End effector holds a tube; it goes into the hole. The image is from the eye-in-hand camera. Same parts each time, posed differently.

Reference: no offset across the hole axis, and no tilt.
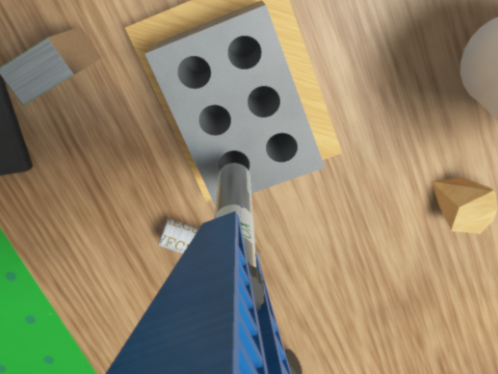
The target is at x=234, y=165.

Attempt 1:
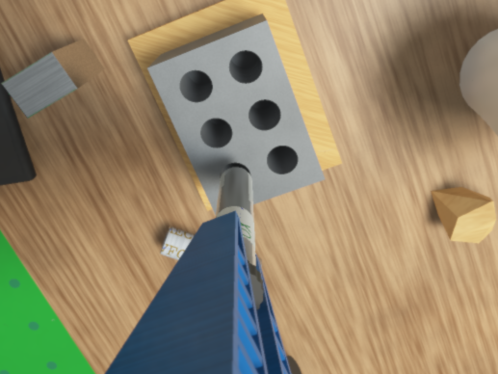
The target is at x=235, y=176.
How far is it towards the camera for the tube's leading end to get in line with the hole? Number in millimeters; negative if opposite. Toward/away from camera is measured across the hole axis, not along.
-4.8

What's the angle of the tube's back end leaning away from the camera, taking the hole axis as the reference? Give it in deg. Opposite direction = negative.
-2

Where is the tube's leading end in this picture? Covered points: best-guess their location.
x=236, y=181

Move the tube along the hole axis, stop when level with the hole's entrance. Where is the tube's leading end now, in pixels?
x=236, y=168

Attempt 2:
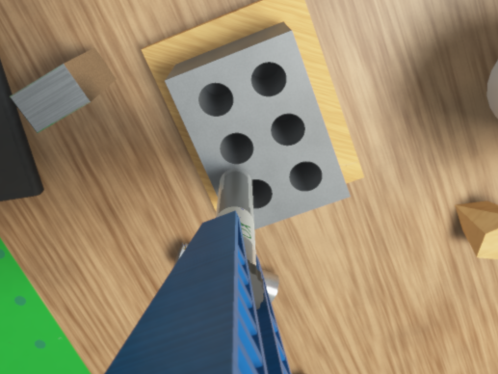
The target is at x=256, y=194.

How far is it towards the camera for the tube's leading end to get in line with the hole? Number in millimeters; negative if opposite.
-7.6

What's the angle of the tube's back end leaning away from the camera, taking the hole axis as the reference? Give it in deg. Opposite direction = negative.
-3

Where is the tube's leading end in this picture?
x=235, y=182

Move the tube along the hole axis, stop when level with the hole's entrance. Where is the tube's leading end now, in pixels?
x=235, y=180

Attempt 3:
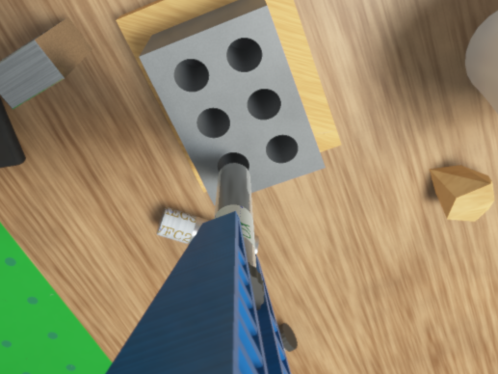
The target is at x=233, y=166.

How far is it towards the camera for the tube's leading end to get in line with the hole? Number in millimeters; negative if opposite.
-0.1

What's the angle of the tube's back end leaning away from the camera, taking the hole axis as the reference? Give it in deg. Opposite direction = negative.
-7

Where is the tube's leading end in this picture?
x=234, y=177

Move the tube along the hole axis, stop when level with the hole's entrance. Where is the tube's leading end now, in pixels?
x=233, y=165

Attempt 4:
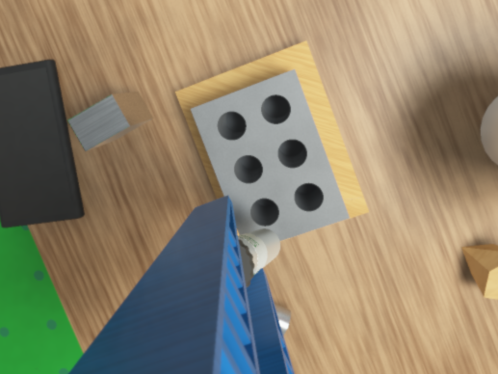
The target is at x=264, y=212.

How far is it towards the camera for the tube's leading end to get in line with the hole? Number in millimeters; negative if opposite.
6.0

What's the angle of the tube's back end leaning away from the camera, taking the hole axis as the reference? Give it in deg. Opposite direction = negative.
-15

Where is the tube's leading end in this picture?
x=264, y=244

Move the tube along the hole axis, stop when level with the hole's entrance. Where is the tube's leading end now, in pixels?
x=267, y=223

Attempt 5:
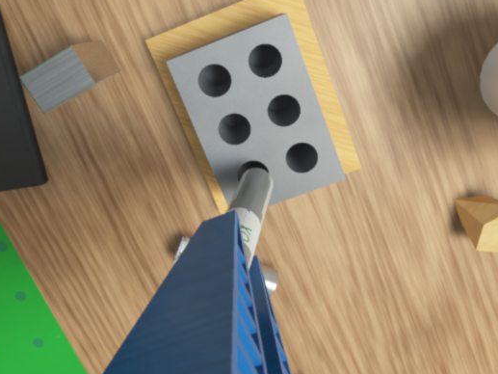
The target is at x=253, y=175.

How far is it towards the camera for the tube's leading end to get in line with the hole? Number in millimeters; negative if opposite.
-0.5

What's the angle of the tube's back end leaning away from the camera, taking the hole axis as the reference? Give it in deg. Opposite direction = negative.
3

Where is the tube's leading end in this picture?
x=257, y=182

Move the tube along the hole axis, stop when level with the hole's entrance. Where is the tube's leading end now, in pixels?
x=256, y=174

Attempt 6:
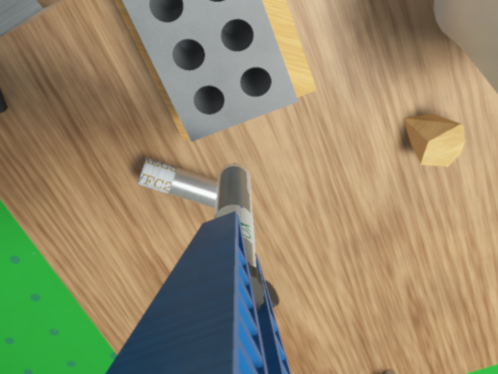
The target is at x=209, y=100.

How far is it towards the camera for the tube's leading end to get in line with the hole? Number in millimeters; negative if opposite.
28.1

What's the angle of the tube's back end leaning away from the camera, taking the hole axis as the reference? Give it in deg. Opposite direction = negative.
-5

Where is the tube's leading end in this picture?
x=234, y=177

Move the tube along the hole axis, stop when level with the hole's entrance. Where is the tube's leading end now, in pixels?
x=232, y=148

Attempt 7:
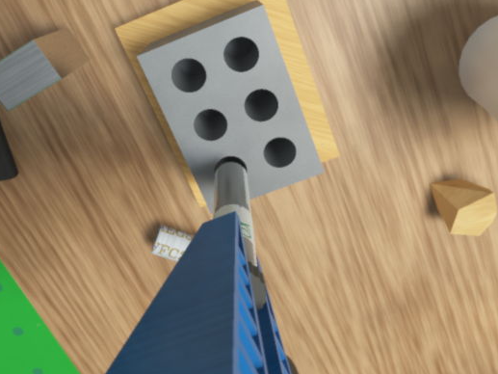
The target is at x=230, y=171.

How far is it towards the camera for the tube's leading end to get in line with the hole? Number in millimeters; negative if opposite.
0.0

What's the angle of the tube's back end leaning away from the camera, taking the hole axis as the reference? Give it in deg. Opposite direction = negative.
0

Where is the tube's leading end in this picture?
x=230, y=176

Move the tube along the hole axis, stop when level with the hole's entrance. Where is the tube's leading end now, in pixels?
x=230, y=171
